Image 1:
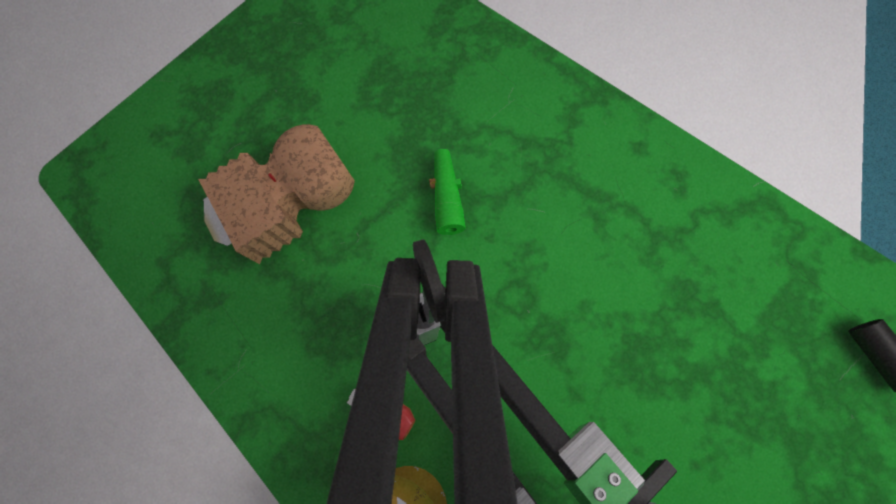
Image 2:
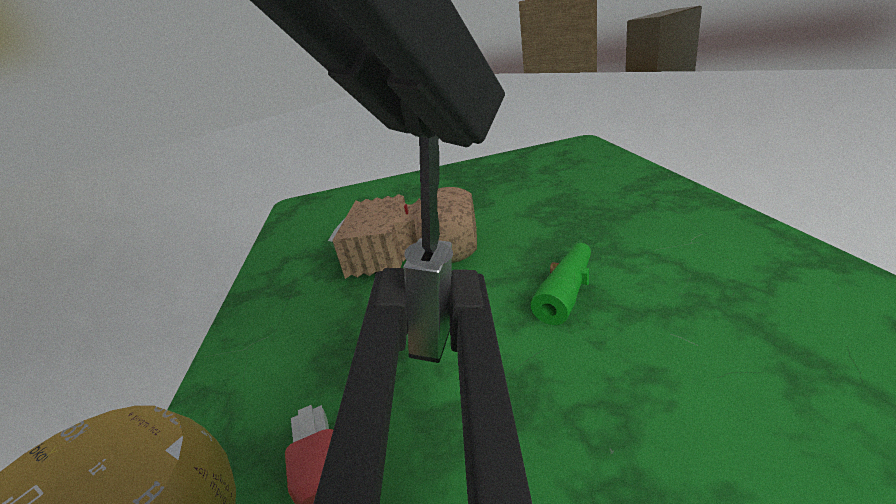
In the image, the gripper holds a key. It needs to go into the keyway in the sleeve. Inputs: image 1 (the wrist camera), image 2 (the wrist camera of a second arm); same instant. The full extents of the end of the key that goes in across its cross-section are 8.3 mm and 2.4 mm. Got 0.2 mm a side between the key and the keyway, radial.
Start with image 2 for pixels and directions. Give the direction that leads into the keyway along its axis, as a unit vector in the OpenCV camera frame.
[-0.01, 0.84, 0.54]

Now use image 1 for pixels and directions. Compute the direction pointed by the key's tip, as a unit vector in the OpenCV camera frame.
[-0.05, 0.37, 0.93]

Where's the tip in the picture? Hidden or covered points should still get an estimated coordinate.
(428, 315)

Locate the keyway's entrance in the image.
(422, 312)

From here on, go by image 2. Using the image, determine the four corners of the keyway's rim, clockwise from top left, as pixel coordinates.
(428, 245), (436, 246), (429, 261), (420, 260)

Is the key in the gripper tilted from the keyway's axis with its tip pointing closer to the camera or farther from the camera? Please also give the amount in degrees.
closer, 1°

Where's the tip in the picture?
(431, 249)

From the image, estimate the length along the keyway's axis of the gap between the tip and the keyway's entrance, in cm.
0.31 cm

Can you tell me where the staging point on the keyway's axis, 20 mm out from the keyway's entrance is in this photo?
(427, 190)

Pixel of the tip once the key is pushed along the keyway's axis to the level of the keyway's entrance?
(431, 259)

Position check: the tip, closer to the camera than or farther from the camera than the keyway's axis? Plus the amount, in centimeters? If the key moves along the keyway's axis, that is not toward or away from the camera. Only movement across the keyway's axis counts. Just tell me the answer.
closer, 0.31 cm

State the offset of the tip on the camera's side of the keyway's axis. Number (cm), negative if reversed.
0.31

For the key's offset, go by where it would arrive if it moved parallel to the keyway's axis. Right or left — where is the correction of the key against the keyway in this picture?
Left

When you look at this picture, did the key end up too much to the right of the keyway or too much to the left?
right

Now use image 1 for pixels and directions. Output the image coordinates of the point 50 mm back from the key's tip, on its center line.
(429, 277)

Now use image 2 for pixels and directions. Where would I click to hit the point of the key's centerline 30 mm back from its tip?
(429, 145)

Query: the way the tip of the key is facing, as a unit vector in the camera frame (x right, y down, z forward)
[-0.01, 0.85, 0.52]

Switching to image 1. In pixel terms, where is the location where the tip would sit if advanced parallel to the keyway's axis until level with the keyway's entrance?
(428, 316)

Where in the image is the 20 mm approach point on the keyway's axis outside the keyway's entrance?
(422, 300)

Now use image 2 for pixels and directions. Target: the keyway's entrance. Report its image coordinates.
(428, 253)

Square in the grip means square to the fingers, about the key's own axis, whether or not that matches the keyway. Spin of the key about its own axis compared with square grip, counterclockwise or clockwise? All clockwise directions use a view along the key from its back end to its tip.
counterclockwise

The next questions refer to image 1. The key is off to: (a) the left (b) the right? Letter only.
b

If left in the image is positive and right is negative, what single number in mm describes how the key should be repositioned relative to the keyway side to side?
+2.5 mm

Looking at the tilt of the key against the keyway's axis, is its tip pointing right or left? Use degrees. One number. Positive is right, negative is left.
1

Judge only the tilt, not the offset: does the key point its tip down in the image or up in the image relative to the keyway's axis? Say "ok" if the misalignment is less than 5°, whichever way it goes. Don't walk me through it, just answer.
ok
